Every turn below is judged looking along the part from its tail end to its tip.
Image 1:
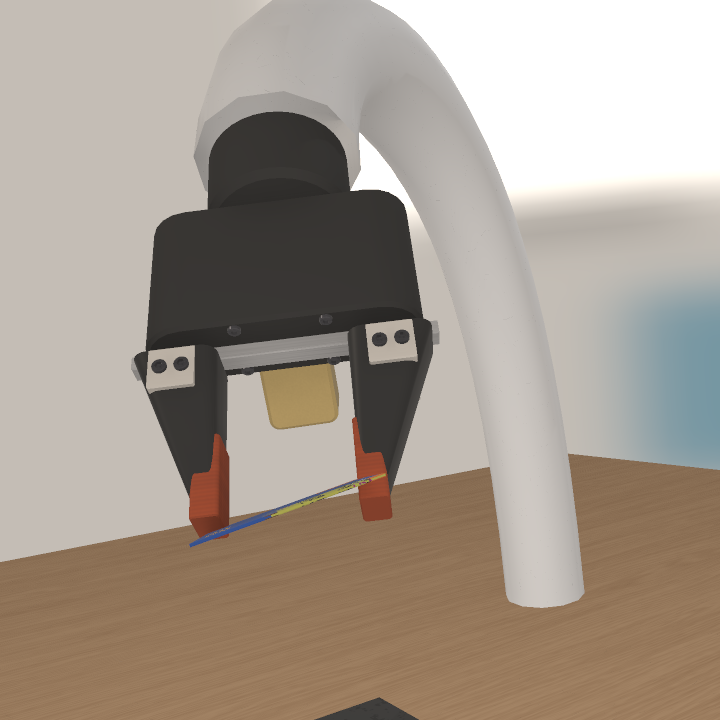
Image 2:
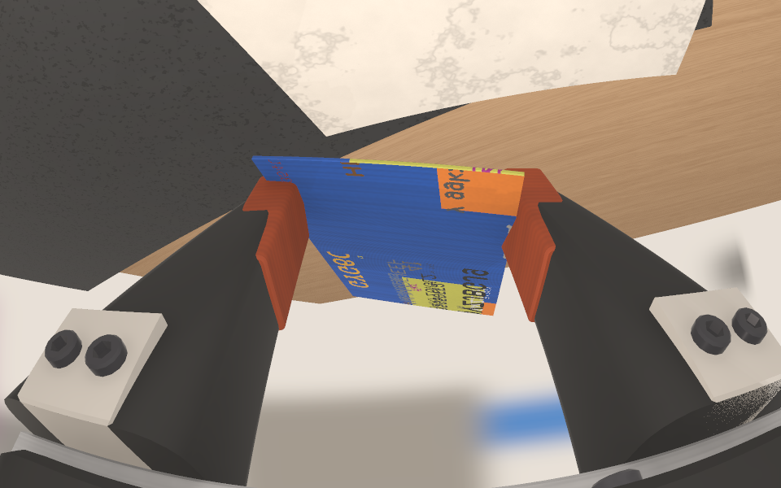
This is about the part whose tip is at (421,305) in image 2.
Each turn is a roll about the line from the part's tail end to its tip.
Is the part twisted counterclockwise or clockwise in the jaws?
clockwise
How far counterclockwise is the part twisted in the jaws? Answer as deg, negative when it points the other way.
-13
